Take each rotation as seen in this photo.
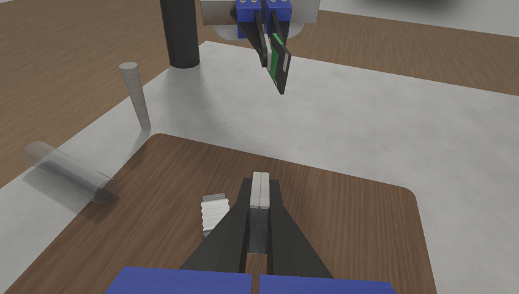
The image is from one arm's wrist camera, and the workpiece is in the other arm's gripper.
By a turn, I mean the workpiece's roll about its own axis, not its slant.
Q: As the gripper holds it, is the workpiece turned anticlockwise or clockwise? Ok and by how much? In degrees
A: Clockwise, 6°
